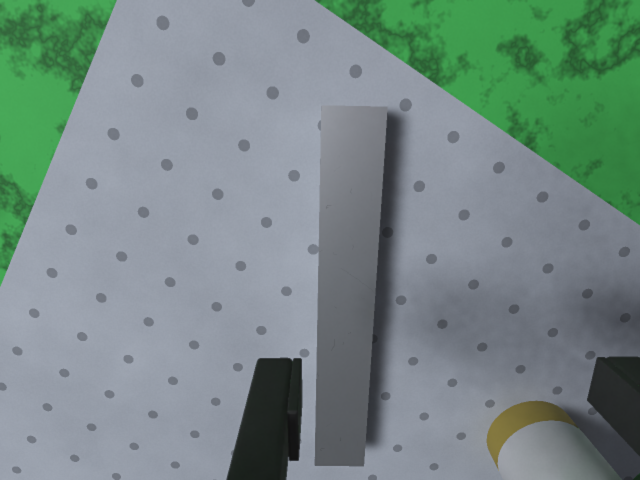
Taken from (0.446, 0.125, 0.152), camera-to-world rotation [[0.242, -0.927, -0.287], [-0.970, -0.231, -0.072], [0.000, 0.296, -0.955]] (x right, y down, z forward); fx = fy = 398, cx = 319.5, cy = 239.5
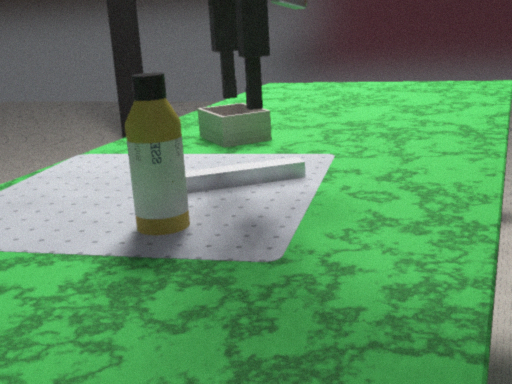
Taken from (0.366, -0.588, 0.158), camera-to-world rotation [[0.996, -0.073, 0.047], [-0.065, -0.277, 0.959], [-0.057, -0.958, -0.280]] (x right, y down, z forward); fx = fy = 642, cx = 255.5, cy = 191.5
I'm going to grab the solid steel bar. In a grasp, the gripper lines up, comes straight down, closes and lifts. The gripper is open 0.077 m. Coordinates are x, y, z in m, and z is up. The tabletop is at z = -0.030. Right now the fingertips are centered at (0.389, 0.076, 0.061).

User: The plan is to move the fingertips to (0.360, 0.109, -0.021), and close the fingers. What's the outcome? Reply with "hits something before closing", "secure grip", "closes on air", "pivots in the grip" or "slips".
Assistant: secure grip

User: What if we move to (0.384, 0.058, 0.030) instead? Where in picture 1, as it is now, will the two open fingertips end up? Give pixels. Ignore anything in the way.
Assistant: (351, 344) and (571, 343)

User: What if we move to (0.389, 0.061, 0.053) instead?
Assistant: (352, 371) and (618, 370)

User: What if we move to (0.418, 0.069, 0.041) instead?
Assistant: (349, 262) and (609, 261)

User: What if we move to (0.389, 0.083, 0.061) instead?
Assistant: (275, 373) and (564, 372)
